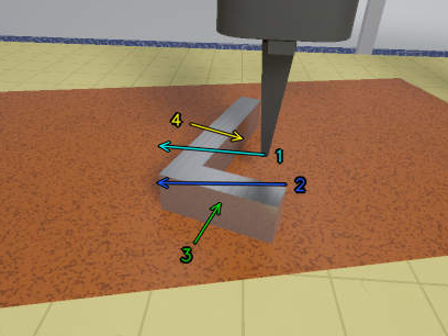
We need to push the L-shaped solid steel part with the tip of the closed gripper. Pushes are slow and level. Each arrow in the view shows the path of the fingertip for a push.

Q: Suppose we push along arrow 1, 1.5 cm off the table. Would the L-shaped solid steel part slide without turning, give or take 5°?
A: No
